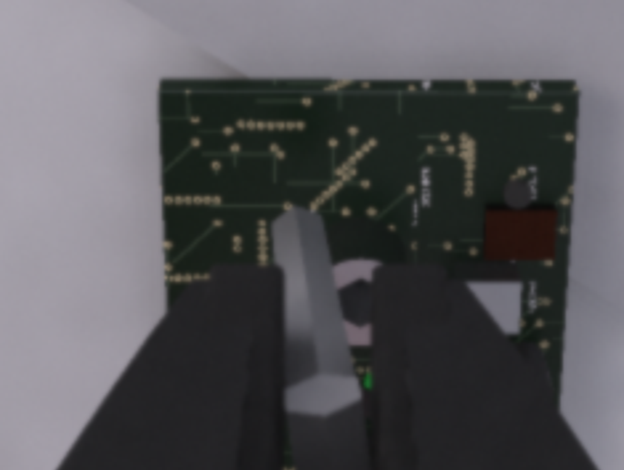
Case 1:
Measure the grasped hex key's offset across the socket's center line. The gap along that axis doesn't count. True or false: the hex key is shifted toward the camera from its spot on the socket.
True

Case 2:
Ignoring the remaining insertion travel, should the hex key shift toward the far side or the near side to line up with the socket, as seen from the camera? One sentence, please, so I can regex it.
It should shift toward the far side.

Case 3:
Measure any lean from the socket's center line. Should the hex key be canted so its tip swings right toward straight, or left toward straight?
Right

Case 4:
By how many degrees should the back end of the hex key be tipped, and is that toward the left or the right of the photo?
4°, toward the left.

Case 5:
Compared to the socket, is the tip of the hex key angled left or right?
Left.

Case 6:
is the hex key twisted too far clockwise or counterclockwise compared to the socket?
counterclockwise

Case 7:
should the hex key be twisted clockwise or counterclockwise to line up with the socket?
clockwise

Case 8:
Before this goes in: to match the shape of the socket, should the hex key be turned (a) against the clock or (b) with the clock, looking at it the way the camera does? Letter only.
b

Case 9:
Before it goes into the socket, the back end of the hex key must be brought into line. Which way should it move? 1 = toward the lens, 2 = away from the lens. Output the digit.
2

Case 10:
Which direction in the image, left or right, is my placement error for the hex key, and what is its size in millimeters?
Left, 7.9 mm
